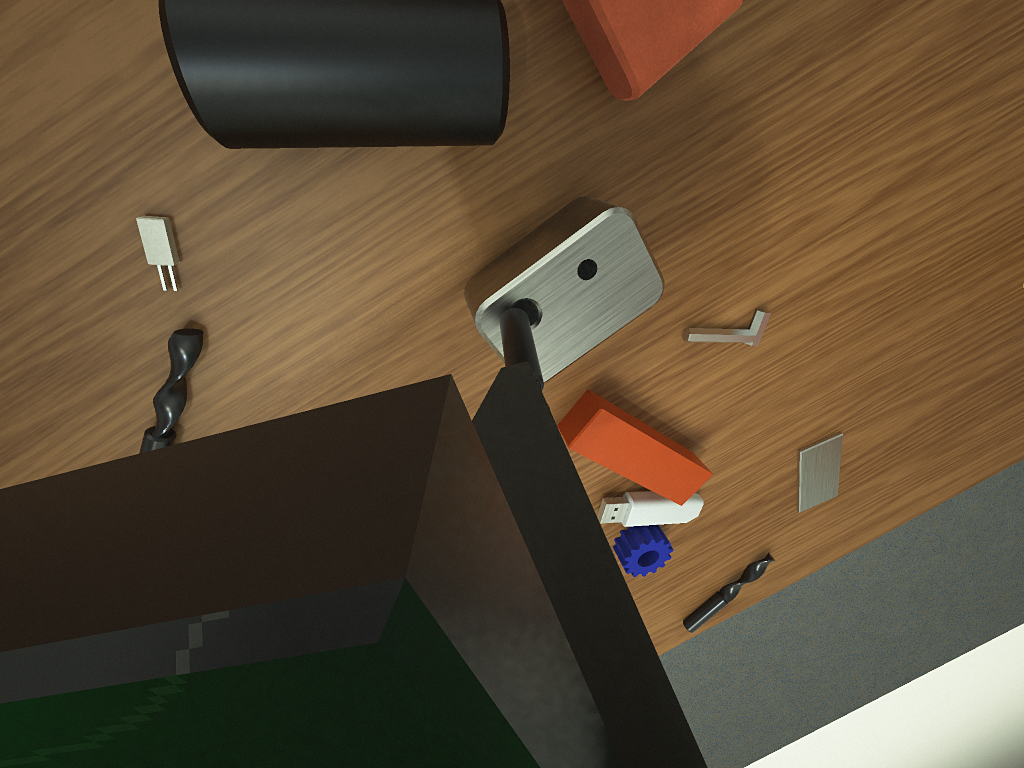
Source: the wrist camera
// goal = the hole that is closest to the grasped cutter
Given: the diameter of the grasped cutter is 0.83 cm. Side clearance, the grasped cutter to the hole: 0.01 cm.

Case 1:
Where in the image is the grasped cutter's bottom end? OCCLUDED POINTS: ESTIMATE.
[513, 319]
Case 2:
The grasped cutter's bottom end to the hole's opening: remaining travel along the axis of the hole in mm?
1.9 mm
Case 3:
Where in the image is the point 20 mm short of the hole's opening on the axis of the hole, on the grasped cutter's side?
[544, 343]
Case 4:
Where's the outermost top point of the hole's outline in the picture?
[525, 301]
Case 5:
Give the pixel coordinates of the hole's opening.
[525, 315]
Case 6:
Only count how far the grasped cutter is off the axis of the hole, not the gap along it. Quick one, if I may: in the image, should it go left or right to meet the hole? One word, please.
right
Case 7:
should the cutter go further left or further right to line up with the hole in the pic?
further right
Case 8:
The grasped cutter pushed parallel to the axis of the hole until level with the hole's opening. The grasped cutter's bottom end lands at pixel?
[512, 317]
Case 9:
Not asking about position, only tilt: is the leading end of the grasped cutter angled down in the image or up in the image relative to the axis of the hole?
up
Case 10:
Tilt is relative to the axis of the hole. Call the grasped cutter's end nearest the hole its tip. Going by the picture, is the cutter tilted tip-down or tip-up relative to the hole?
tip-up
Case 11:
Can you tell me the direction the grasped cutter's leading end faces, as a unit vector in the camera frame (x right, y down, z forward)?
[-0.09, -0.61, 0.78]
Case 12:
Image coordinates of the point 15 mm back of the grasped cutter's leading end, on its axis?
[519, 349]
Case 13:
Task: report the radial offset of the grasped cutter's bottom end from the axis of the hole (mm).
3.7 mm
